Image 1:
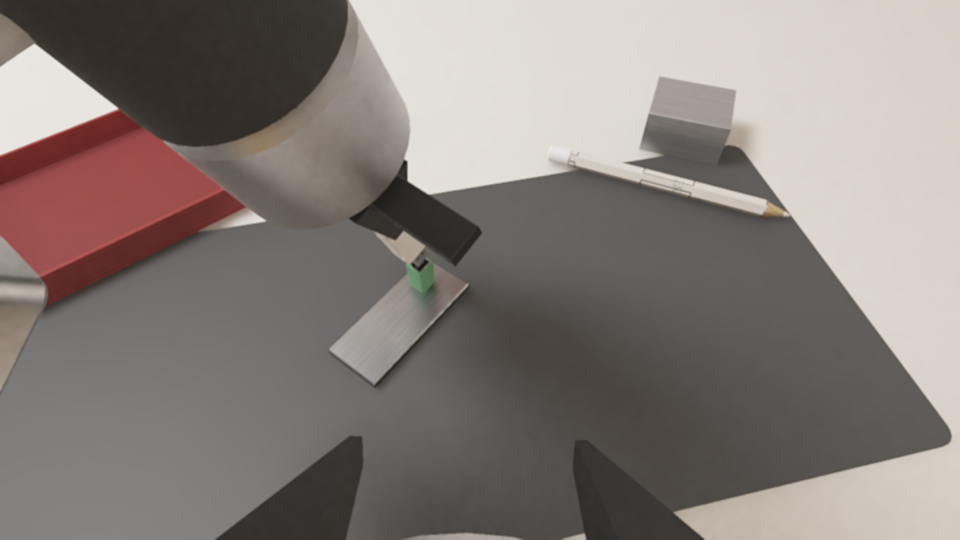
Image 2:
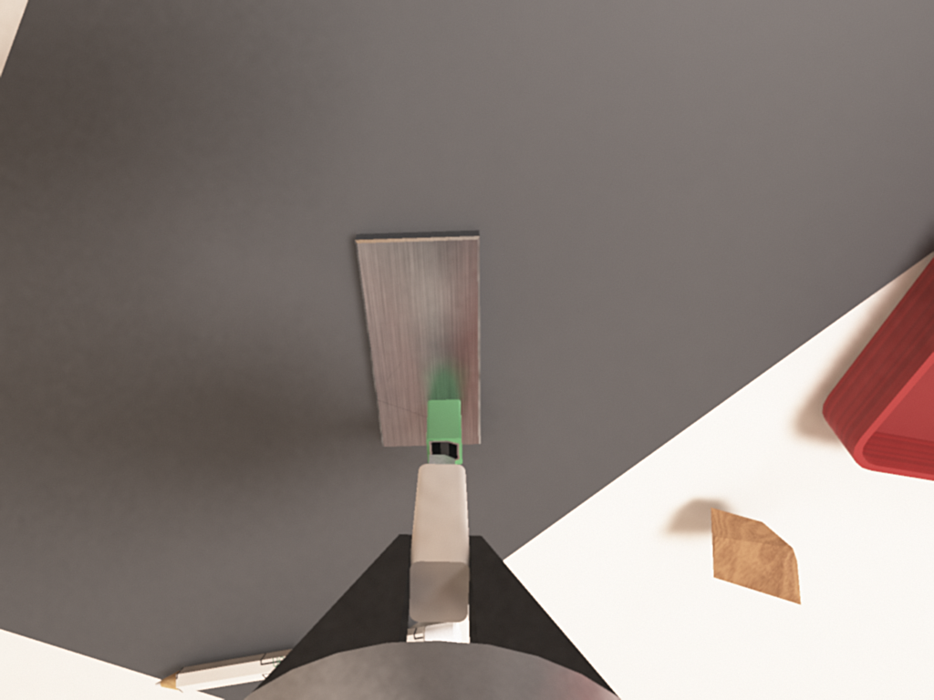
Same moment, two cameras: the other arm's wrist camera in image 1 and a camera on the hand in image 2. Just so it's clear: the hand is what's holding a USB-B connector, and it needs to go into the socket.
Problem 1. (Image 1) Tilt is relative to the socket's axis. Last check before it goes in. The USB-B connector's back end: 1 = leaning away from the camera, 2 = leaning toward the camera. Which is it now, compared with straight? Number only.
2
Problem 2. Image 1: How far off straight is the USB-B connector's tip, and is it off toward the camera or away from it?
13°, away from the camera
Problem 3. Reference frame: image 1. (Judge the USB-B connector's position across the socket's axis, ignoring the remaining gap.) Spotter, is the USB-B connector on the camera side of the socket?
Yes
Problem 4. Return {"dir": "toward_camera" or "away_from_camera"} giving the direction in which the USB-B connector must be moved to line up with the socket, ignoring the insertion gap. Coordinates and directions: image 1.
{"dir": "away_from_camera"}
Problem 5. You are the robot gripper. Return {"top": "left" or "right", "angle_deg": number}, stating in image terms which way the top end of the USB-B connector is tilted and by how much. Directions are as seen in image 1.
{"top": "left", "angle_deg": 15}
